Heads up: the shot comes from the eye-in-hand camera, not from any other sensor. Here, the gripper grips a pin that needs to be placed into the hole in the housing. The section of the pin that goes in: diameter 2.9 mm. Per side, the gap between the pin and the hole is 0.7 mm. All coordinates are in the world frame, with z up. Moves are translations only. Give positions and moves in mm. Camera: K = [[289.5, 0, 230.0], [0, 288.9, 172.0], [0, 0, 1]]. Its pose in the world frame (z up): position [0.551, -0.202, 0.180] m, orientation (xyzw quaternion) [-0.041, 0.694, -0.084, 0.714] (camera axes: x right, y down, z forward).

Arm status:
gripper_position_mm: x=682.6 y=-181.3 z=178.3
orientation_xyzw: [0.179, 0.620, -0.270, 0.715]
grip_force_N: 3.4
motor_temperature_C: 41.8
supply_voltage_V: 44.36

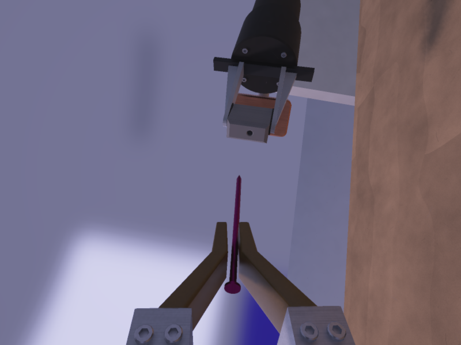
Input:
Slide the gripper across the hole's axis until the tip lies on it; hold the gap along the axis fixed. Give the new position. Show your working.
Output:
Now at x=682.6 y=-181.3 z=178.3
Move by x=-0.2 y=-0.3 z=1.2
x: 682.6 - 0.2 = 682.4
y: -181.3 - 0.3 = -181.6
z: 178.3 + 1.2 = 179.5
So: x=682.4 y=-181.6 z=179.5
